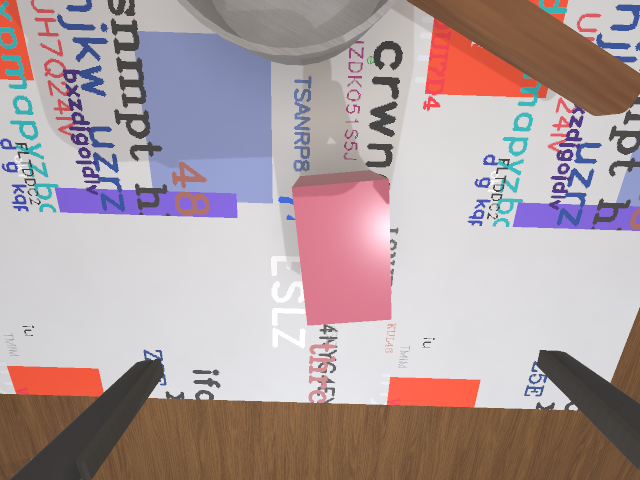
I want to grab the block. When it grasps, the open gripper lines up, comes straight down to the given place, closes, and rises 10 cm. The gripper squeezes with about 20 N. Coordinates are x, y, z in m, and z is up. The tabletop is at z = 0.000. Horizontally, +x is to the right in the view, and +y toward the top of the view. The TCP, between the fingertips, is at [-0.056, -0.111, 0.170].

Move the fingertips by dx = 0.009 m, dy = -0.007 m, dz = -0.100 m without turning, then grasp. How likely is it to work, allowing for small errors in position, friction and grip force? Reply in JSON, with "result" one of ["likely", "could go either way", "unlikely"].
{"result": "could go either way"}

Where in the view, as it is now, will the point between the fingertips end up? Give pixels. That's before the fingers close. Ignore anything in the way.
[349, 259]

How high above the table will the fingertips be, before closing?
0.070 m

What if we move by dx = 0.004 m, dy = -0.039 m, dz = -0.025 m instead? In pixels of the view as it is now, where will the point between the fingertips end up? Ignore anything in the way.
[350, 399]

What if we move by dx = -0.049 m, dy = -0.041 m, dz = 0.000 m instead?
[196, 464]

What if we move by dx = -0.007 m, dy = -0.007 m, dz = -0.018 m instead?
[324, 342]

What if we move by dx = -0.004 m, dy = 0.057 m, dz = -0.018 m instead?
[333, 157]

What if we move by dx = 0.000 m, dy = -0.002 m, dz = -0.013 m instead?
[345, 340]

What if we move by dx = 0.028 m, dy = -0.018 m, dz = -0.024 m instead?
[414, 358]
